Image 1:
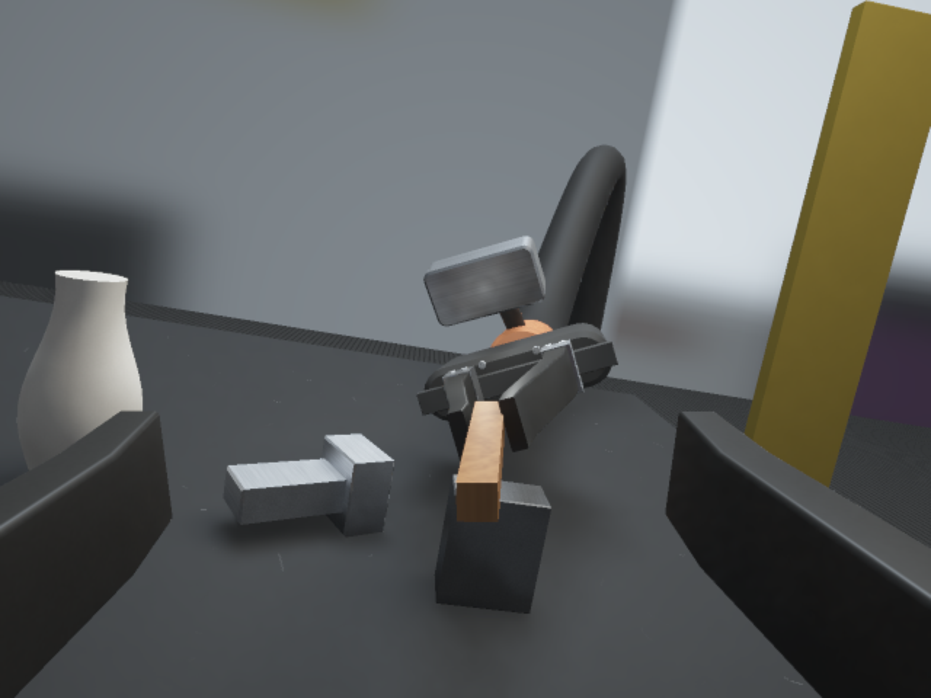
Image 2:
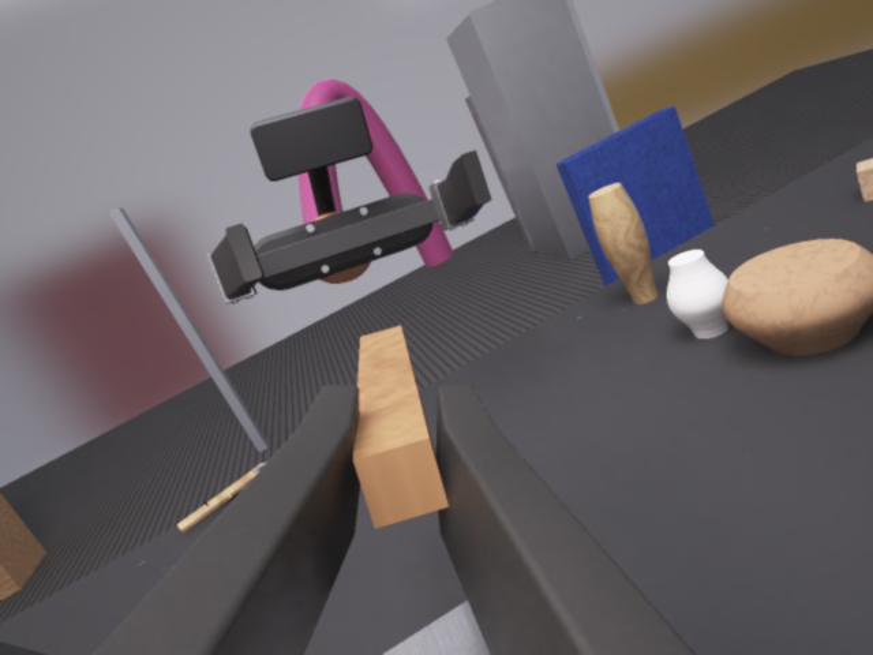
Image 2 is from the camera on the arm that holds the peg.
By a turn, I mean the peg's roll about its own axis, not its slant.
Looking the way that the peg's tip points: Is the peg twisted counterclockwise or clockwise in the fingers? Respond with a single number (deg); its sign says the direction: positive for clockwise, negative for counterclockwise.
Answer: -15.8
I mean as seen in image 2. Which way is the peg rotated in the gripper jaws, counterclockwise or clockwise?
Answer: Counterclockwise
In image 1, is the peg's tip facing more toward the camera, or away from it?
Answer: Toward
